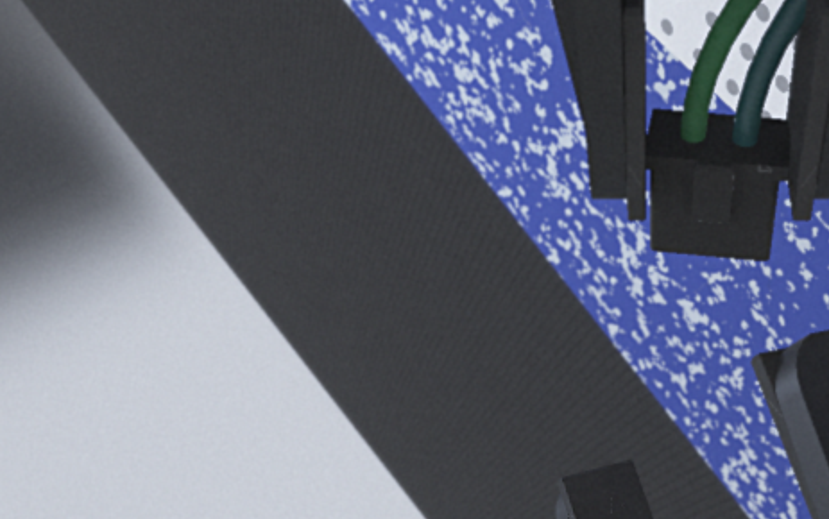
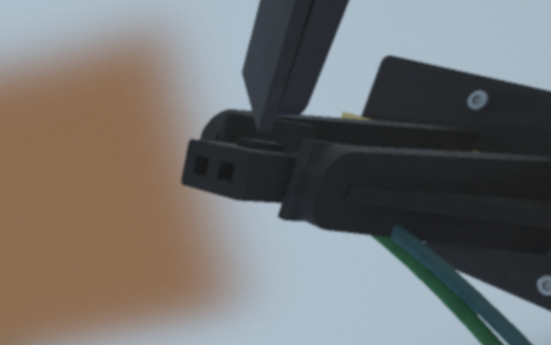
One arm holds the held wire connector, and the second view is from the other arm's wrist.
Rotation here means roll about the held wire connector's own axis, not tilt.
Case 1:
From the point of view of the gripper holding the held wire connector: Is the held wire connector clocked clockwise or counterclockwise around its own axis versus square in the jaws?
Clockwise
